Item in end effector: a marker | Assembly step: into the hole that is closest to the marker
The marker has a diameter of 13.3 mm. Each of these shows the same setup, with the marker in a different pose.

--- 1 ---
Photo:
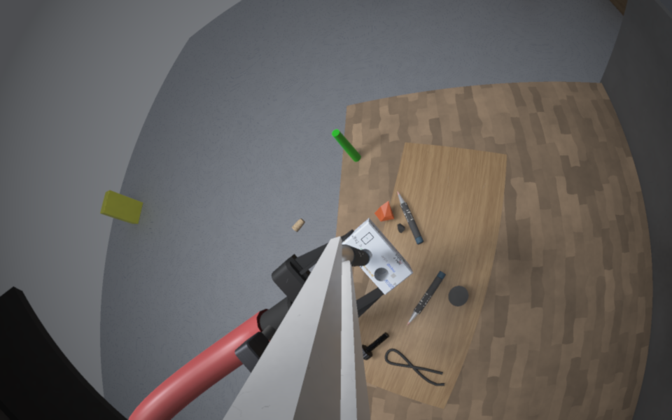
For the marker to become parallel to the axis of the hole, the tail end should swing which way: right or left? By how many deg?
Right, 7 deg
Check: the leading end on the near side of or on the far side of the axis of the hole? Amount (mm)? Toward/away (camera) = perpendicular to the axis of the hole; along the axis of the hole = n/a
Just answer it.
Near side, 1.3 mm
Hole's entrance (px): x=365, y=256
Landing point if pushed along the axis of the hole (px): x=363, y=254
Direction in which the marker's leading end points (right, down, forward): [0.23, 0.20, 0.95]

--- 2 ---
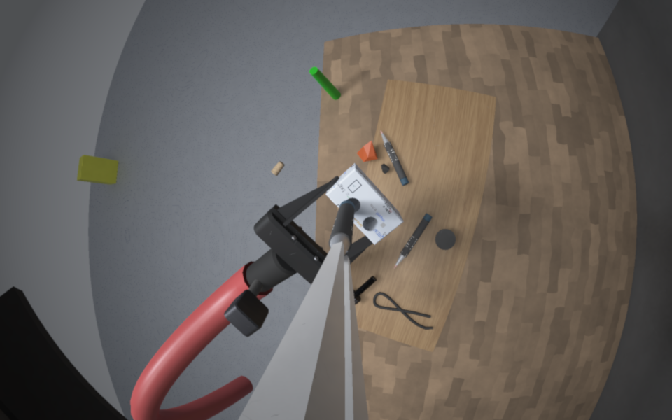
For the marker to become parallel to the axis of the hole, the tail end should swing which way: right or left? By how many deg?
Right, 2 deg
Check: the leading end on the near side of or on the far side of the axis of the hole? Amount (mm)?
Far side, 1.5 mm
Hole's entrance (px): x=352, y=205
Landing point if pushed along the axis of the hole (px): x=347, y=206
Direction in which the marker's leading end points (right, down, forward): [0.09, -0.26, 0.96]

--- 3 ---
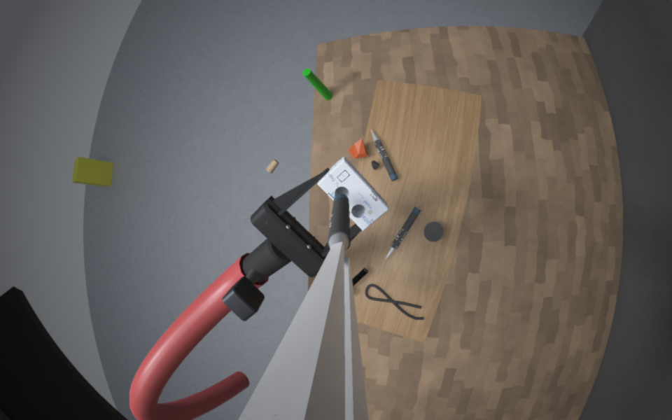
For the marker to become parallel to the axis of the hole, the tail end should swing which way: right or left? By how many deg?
0 deg
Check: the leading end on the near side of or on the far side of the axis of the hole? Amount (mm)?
0.0 mm
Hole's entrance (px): x=341, y=193
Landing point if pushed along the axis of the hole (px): x=341, y=193
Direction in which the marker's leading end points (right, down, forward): [0.03, -0.32, 0.95]
